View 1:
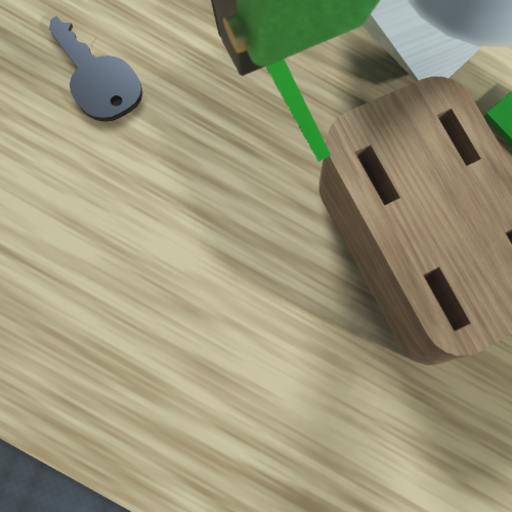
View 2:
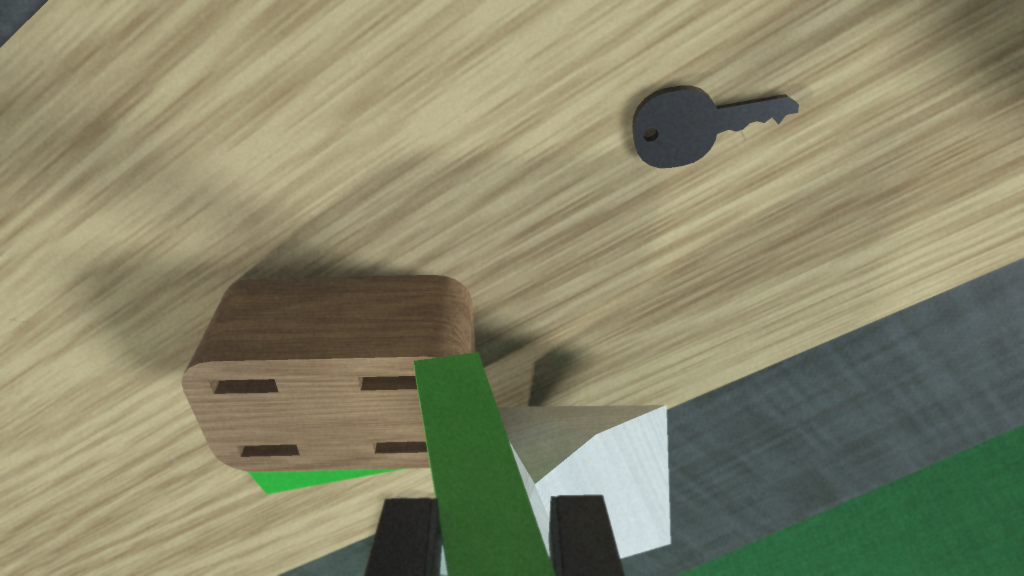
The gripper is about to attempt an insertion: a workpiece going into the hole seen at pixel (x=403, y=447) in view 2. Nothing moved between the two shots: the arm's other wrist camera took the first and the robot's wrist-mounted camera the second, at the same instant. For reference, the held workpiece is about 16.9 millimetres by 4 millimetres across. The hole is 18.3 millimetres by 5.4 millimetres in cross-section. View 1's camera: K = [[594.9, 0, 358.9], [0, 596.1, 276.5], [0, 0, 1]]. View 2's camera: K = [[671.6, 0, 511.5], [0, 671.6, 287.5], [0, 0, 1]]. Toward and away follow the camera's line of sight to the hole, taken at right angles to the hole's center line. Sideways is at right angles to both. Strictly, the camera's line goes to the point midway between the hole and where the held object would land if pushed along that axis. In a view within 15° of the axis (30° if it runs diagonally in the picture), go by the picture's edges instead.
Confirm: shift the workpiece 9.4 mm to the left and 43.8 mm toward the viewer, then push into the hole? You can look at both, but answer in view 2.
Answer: No. That move goes the wrong way. Tilt the workpiece's back end 9 degrees to the left and 16 degrees away from the viewer, pivoting on its tip. Shift the workpiece 9.4 mm to the left and 43.8 mm away from the viewer. Then guide it straight in.
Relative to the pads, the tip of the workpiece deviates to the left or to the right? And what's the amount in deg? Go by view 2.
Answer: 11 degrees left
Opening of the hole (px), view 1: (458, 136)
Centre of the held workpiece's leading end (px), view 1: (311, 135)
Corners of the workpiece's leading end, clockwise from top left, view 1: (293, 117), (305, 110), (331, 155), (318, 162)
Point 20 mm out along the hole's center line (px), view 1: (480, 103)
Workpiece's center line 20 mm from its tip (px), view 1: (291, 96)
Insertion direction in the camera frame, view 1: [-0.13, 0.22, 0.97]
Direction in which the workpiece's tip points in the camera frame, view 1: [0.18, 0.27, 0.95]
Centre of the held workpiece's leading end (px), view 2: (446, 362)
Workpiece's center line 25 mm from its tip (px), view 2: (460, 417)
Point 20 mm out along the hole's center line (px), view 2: (395, 504)
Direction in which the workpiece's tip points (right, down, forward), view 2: [-0.21, -0.40, 0.89]
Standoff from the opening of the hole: 5.7 mm
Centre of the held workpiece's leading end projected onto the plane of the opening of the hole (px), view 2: (447, 347)
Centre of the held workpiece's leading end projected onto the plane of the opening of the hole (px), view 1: (310, 144)
